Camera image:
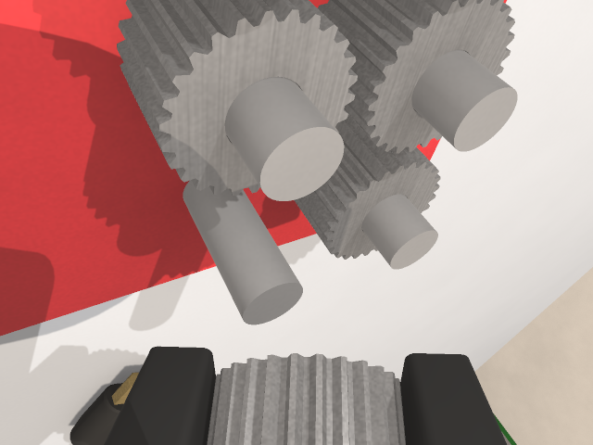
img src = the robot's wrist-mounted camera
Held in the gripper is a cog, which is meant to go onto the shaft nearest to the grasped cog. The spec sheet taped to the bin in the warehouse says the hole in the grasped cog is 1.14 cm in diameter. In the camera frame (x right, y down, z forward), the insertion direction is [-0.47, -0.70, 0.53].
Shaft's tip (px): (273, 304)
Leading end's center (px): (307, 385)
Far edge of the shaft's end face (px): (279, 316)
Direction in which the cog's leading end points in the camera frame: [0.03, -0.81, 0.58]
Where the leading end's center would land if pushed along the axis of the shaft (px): (267, 310)
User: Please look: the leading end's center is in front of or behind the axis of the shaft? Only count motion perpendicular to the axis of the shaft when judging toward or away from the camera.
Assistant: Behind
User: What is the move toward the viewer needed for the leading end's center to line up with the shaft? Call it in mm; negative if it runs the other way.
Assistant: 1.0
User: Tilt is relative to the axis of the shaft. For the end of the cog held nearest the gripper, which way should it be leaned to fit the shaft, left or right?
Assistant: right
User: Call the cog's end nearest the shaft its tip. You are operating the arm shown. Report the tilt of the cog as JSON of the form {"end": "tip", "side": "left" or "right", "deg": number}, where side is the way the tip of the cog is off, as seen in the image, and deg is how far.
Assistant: {"end": "tip", "side": "right", "deg": 30}
